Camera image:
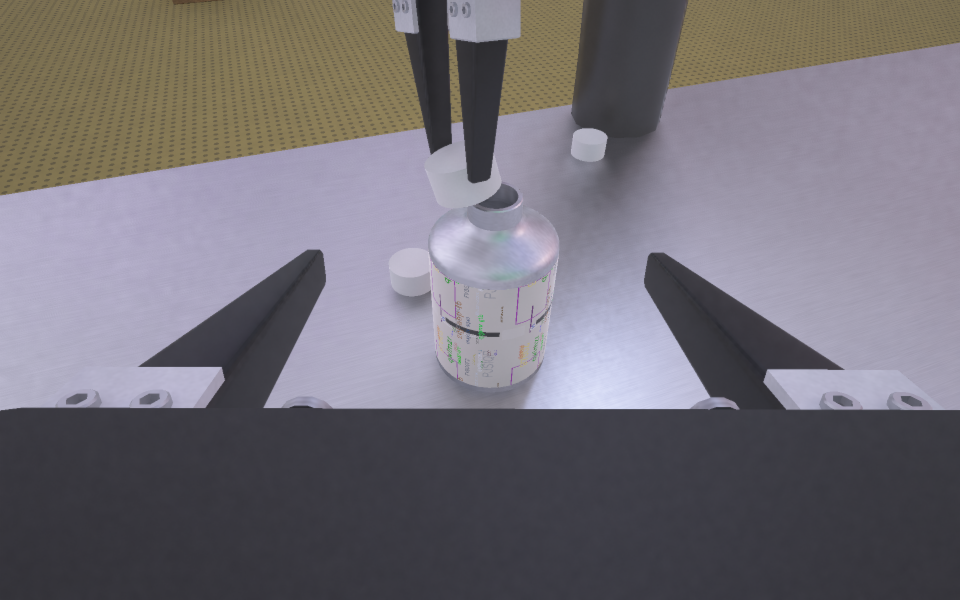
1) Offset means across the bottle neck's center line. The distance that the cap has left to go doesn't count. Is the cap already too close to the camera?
Yes
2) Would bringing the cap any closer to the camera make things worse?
Yes
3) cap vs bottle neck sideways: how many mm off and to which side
11 mm, left
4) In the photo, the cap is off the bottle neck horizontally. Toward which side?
The left side
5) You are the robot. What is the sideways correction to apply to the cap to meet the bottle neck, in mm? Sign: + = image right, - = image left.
+11 mm
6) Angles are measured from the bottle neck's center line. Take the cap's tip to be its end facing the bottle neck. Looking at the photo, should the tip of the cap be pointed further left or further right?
It should be pointed further left.
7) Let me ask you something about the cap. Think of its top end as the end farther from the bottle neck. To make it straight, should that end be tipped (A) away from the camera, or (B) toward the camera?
B
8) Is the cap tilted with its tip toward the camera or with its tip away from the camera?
It's tilted 5° with its tip toward the camera.
